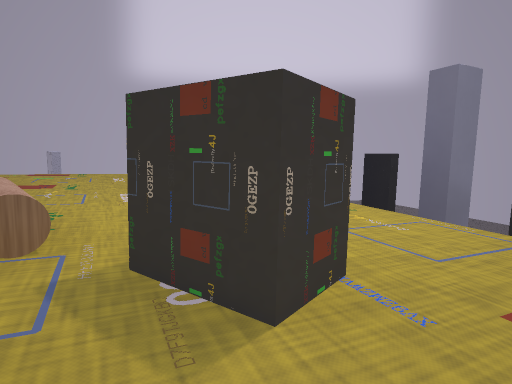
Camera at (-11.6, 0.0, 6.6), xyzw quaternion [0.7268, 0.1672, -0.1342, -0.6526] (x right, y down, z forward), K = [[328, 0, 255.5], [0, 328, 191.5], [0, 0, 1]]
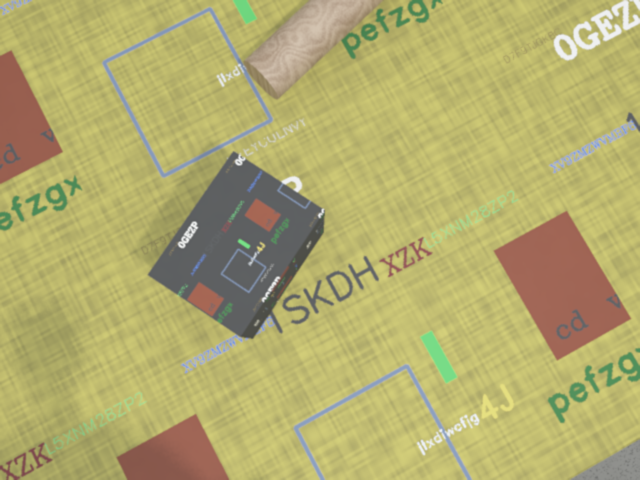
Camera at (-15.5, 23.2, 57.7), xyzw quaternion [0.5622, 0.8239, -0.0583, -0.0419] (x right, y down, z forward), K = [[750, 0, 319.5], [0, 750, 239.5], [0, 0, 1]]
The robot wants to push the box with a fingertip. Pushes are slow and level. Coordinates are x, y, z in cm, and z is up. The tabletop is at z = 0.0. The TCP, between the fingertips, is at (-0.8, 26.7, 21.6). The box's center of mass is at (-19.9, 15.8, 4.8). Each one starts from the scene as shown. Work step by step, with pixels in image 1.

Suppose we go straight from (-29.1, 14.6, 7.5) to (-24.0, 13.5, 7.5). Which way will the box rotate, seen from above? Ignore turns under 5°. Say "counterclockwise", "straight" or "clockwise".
Center of mass: (238, 187)
Path: (98, 135) to (150, 134)
Looking along the push, its line passes 3.1 cm right of the center of mass.
Pushing on the right turns it counterclockwise.
Answer: counterclockwise

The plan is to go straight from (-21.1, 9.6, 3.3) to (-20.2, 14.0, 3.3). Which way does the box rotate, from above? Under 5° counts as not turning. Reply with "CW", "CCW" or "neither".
Center of mass: (238, 187)
Path: (137, 235) to (216, 219)
Looking along the push, its line passes 0.1 cm right of the center of mass.
That leaves almost no lever to turn it.
Answer: neither
